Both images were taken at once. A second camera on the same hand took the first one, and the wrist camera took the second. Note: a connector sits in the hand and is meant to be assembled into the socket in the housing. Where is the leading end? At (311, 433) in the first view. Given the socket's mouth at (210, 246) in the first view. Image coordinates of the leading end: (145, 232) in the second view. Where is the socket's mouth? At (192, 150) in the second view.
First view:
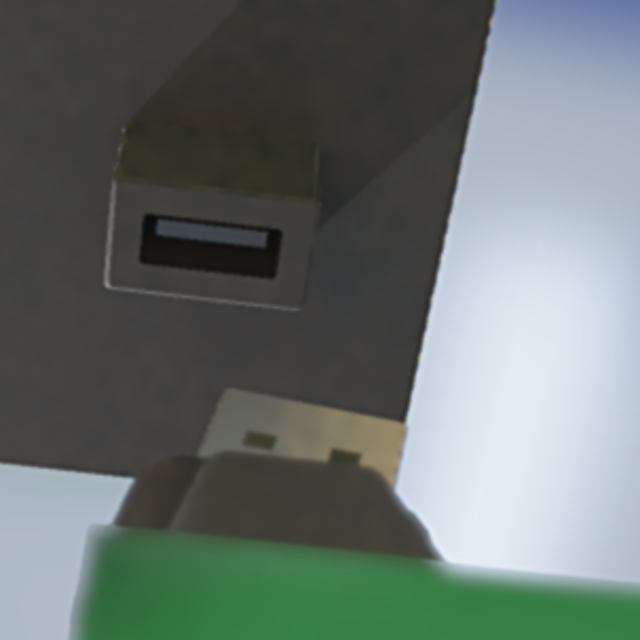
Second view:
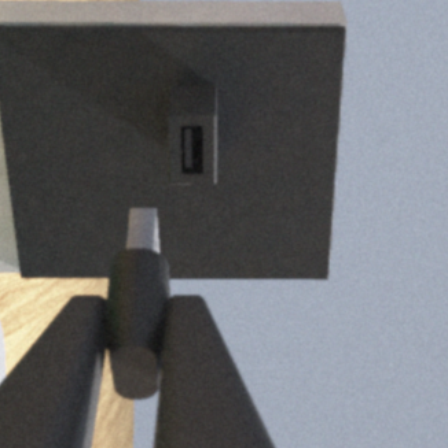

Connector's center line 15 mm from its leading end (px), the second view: (140, 298)
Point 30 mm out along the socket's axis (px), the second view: (186, 228)
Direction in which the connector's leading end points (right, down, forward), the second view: [-0.02, -0.61, 0.79]
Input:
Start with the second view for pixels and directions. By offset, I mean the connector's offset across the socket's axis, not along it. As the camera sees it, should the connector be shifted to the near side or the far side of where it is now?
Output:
the far side
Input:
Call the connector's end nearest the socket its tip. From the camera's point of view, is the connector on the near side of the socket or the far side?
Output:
The near side.
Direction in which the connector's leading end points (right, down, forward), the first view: [0.22, -0.57, 0.79]
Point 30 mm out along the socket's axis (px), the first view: (195, 417)
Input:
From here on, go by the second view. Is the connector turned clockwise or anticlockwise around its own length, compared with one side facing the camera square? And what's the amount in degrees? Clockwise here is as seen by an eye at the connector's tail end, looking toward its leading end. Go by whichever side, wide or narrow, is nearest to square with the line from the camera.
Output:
Anticlockwise, 6 deg
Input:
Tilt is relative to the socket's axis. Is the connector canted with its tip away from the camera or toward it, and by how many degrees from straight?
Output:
Tip toward the camera, 10°
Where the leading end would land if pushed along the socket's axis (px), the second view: (160, 120)
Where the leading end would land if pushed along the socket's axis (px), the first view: (303, 185)
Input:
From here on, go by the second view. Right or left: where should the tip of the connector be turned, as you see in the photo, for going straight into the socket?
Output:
right
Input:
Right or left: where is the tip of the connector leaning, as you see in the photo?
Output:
left
